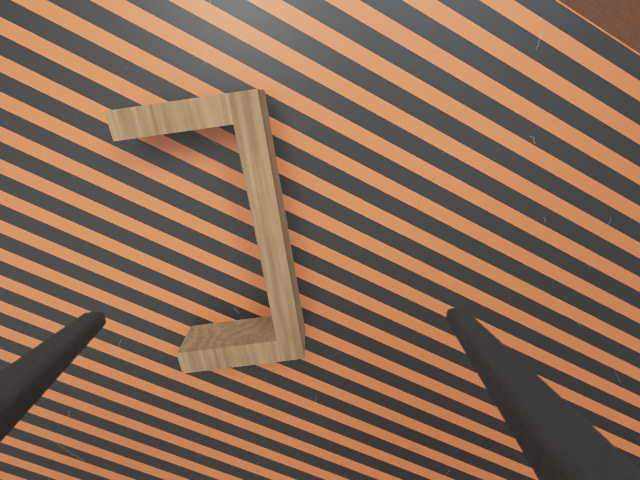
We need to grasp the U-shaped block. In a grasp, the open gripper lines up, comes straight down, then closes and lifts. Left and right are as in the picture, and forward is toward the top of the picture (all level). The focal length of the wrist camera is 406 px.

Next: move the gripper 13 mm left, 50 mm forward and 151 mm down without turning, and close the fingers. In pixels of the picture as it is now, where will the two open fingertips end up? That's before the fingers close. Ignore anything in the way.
[196, 103] and [351, 103]

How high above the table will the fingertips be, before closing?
17 mm

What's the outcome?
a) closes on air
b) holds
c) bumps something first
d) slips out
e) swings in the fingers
c
